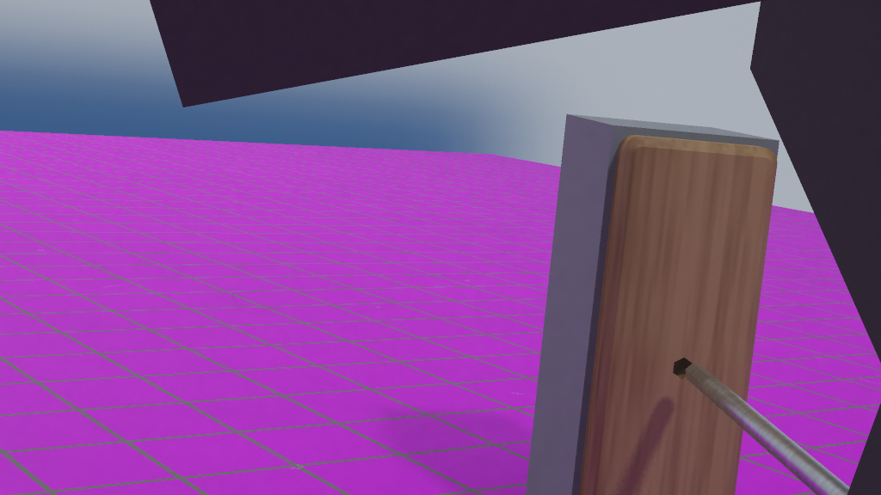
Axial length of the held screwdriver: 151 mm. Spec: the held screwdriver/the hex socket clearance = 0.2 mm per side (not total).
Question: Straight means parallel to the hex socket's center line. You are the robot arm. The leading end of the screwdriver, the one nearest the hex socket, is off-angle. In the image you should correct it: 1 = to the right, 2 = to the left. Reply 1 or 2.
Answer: 2
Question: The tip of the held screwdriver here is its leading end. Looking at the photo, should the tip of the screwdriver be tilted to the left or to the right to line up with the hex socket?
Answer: To the left.
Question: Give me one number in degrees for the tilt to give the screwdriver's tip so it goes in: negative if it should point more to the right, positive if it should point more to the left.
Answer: +3°
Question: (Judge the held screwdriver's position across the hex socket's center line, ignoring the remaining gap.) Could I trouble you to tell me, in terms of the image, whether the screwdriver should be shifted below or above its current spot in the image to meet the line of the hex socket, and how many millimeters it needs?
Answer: Below, 0.7 mm
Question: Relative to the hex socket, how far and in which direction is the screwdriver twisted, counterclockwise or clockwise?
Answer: It's twisted 16° counterclockwise.
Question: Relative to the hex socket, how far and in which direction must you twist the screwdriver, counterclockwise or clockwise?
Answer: Twist it 16° clockwise.
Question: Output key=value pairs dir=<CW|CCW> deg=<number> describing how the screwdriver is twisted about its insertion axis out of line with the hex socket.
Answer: dir=CCW deg=16
